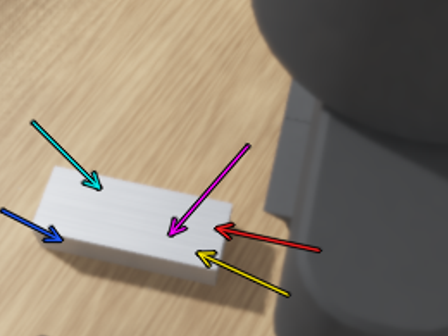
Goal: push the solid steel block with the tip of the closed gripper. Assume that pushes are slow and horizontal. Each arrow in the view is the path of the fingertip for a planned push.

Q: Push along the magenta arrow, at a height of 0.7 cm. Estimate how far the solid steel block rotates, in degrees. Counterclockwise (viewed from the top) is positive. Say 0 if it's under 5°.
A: -15
